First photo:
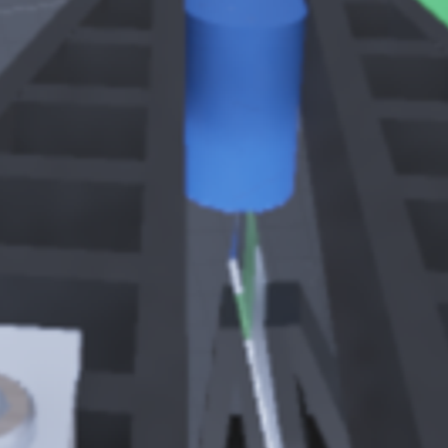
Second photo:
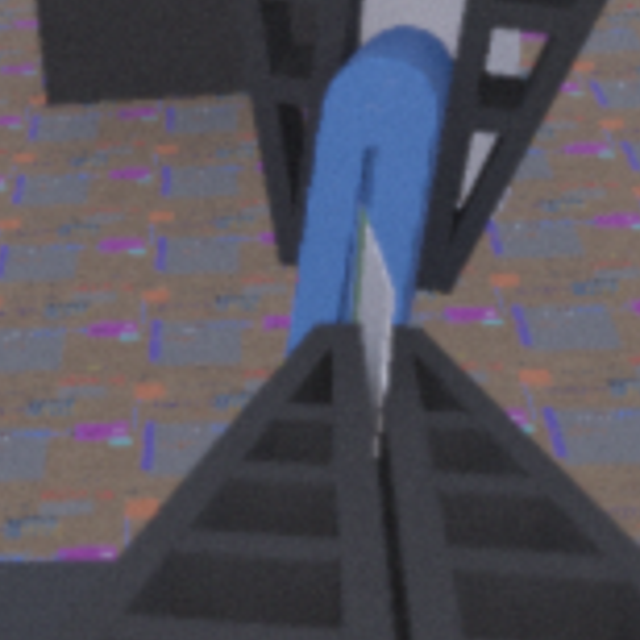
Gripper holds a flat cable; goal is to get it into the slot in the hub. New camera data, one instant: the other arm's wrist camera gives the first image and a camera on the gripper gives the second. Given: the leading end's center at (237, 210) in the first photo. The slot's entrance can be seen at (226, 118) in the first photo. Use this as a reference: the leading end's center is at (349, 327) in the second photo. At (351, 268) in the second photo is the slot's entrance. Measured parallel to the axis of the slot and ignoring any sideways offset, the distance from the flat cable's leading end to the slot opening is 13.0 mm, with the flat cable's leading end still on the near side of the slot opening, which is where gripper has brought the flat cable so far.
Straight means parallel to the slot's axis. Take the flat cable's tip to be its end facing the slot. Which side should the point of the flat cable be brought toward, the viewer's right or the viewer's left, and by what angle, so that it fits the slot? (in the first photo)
The viewer's right, 13.3°

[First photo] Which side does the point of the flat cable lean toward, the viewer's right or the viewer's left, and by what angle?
The viewer's left, 13.3°

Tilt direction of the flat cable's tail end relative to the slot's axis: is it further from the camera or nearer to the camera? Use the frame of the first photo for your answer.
Nearer

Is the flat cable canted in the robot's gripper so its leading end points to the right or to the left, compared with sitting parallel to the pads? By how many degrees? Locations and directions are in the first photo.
Left, 3.1 degrees

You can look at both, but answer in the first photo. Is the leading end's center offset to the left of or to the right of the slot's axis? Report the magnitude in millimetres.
Right, 2 mm

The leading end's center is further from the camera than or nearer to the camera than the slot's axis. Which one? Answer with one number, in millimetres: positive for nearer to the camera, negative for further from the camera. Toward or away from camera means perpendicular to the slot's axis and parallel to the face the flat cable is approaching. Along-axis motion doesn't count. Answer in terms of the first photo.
-2

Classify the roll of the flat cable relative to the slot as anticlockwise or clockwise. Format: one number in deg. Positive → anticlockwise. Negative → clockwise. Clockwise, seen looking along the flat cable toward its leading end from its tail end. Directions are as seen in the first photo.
5.0

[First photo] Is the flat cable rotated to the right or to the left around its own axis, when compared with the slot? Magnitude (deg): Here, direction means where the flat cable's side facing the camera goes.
Left, 5.0 degrees
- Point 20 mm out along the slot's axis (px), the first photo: (218, 267)
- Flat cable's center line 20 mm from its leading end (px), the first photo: (266, 356)
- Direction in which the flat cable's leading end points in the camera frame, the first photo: [-0.22, -0.95, -0.21]
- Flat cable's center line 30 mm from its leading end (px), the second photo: (377, 440)
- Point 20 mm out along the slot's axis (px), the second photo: (319, 332)
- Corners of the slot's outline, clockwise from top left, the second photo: (366, 147), (378, 149), (338, 381), (327, 379)
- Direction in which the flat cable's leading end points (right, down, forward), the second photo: [0.10, -0.37, 0.92]
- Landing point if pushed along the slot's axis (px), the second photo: (368, 286)
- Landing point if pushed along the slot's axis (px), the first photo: (243, 113)

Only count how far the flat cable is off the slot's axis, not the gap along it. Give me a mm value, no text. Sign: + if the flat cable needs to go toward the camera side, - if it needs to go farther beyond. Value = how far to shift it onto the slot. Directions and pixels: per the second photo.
1
